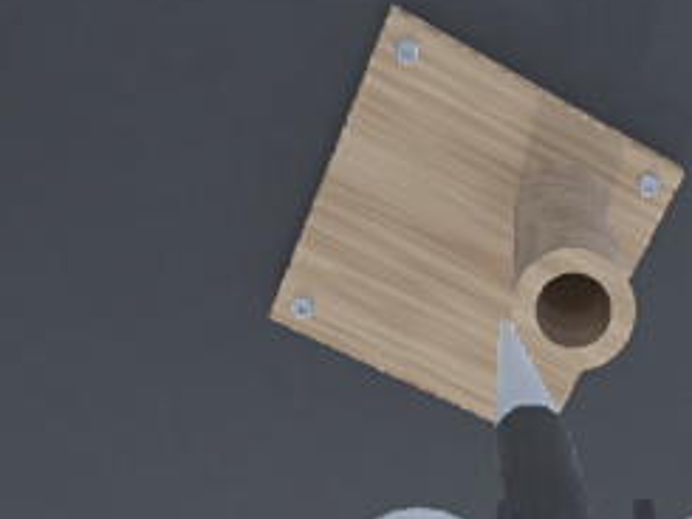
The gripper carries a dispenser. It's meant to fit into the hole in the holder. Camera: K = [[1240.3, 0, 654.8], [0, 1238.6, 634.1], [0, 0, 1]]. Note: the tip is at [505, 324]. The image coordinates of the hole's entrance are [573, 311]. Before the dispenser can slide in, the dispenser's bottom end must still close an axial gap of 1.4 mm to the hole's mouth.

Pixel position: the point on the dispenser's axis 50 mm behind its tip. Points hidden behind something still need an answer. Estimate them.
[533, 446]
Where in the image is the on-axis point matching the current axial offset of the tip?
[574, 313]
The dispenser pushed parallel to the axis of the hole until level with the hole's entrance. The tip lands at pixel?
[505, 322]
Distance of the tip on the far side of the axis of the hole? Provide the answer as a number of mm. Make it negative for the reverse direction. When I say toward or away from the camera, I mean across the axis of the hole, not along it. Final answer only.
1.5
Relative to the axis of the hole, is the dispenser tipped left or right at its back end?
Right
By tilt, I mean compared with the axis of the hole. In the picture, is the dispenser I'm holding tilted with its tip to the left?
Yes
